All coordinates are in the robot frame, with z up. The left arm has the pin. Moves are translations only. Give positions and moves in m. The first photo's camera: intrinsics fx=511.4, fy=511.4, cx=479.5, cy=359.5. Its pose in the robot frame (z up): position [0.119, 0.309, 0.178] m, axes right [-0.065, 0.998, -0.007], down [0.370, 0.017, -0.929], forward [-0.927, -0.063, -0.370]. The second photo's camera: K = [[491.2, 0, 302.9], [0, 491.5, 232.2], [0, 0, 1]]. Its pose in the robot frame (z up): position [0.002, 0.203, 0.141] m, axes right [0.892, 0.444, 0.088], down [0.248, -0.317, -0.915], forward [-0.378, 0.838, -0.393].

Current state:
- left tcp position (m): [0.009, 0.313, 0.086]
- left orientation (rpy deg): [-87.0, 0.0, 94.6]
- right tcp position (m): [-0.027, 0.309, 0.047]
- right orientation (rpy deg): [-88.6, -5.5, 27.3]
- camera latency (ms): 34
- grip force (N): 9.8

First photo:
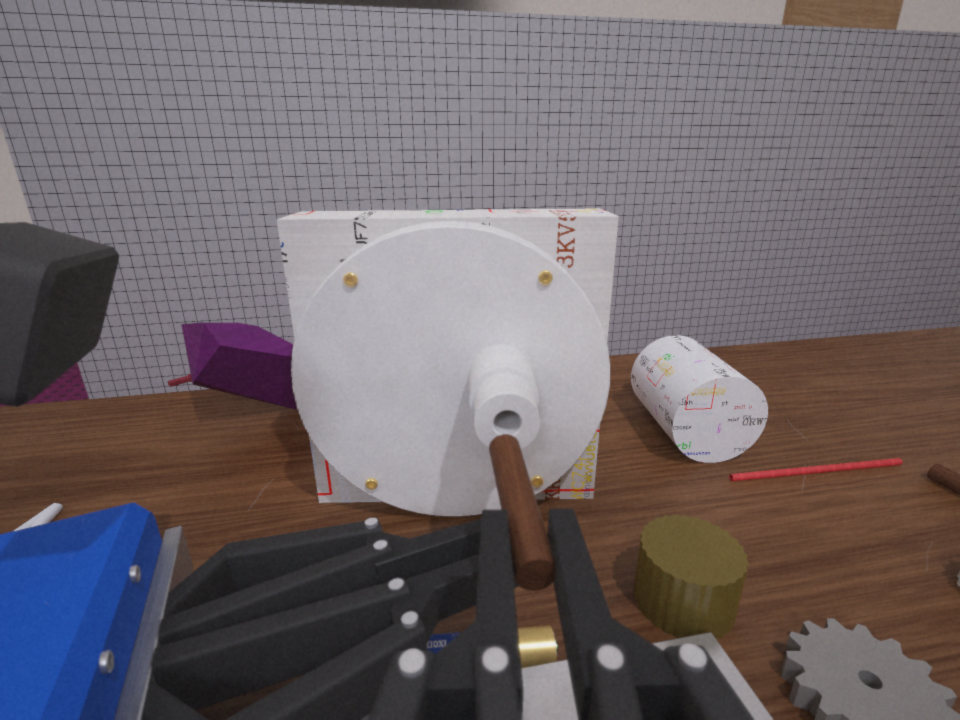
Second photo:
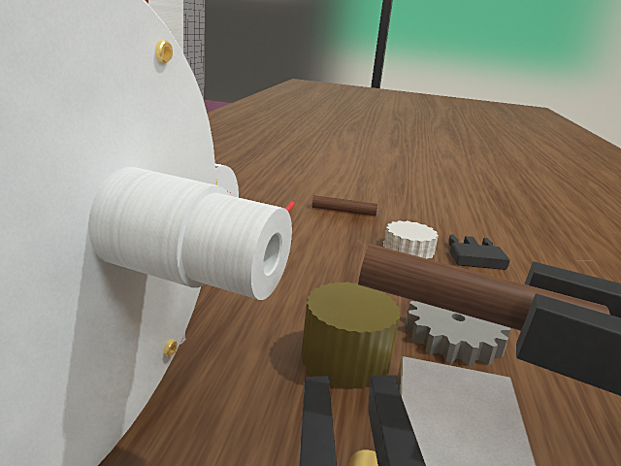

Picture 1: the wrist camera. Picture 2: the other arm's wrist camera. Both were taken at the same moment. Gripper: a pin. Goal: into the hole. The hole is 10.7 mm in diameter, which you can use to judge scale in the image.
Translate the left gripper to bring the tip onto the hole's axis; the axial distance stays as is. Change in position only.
[0.000, 0.003, -0.005]
